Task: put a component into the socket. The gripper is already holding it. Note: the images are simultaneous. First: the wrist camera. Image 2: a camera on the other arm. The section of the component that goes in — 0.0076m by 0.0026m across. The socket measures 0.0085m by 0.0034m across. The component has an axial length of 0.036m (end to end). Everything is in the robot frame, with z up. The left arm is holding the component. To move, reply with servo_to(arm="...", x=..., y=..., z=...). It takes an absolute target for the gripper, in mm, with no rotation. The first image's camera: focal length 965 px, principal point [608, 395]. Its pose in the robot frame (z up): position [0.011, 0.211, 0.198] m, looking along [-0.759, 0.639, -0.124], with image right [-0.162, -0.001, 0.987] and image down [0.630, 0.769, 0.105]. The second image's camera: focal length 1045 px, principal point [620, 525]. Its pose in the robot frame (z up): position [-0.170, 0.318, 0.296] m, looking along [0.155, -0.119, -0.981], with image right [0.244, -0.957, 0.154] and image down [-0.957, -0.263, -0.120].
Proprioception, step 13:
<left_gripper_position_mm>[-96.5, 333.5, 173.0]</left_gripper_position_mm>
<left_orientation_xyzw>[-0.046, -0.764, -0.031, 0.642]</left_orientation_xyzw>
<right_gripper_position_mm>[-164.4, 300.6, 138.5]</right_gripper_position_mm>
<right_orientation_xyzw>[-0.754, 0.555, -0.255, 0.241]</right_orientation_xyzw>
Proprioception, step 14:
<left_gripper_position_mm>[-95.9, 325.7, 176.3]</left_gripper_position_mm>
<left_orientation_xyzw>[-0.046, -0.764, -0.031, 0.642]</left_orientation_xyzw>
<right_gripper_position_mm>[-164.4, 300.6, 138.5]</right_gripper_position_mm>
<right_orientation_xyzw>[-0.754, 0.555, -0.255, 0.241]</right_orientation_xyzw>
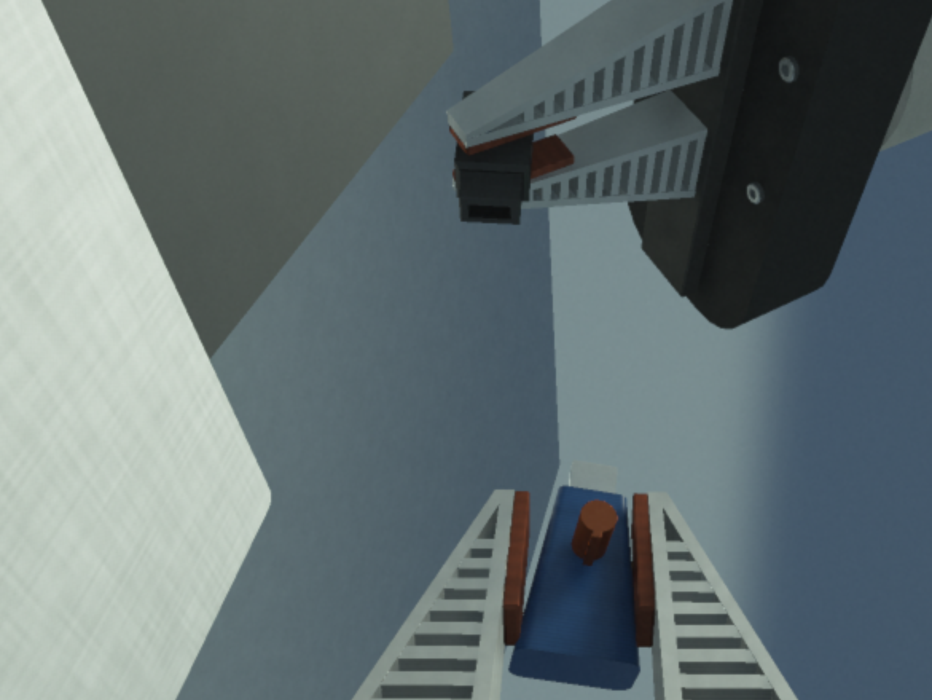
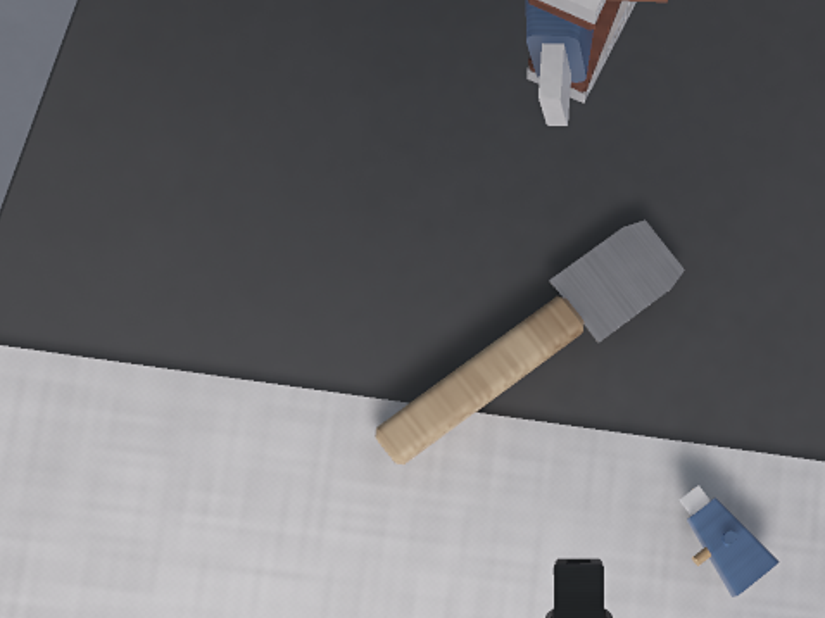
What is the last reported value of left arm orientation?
[-0.046, -0.764, -0.031, 0.642]

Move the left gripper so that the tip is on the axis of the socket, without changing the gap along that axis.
servo_to(arm="left", x=-91.3, y=321.5, z=155.7)

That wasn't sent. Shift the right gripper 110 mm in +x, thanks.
servo_to(arm="right", x=-54.4, y=300.6, z=138.5)

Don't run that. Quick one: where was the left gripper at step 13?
[-96.5, 333.5, 173.0]
